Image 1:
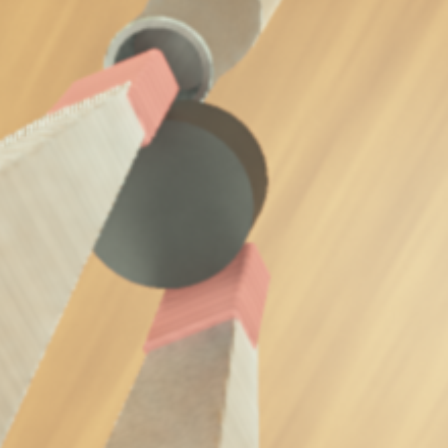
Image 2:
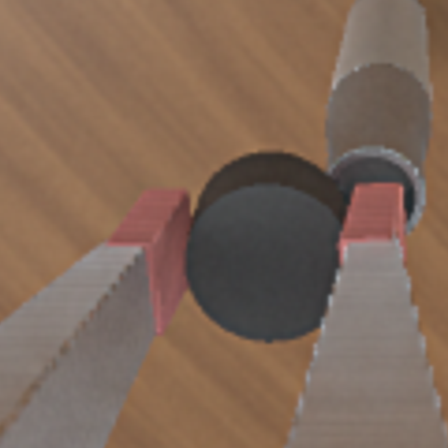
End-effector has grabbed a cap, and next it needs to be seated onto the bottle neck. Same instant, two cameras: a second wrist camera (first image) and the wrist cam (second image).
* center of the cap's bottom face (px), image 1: (188, 178)
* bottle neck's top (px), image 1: (158, 70)
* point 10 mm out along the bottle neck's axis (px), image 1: (143, 87)
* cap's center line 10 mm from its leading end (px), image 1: (172, 197)
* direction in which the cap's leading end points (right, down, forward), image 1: [-0.05, -0.14, 0.99]
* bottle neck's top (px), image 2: (373, 197)
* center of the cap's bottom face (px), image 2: (271, 225)
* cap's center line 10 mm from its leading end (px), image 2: (269, 253)
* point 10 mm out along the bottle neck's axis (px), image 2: (371, 222)
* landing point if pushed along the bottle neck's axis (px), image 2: (278, 202)
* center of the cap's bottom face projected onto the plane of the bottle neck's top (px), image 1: (199, 157)

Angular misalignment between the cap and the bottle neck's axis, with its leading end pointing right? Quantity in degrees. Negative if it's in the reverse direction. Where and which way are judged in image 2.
-4.1

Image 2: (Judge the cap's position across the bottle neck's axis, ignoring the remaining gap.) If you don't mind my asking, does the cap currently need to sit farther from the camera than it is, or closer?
closer
